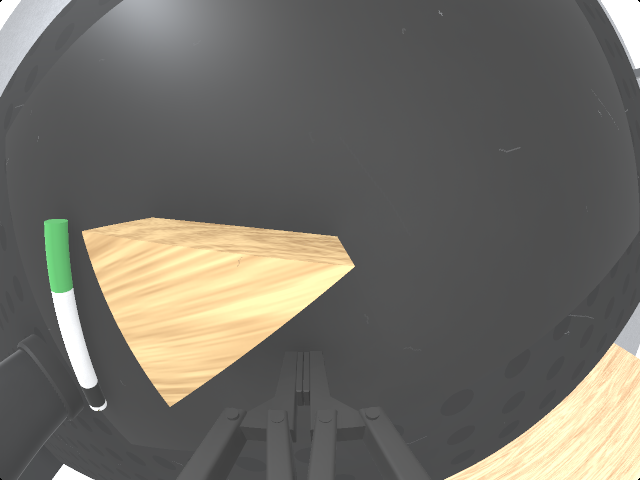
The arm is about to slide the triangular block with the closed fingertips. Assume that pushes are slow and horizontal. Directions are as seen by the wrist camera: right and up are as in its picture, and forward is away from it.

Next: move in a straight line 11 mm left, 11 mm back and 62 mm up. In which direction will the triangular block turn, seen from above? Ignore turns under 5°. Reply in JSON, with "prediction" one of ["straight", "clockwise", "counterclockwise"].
{"prediction": "counterclockwise"}

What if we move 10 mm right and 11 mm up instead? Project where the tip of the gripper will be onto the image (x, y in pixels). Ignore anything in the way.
[326, 336]
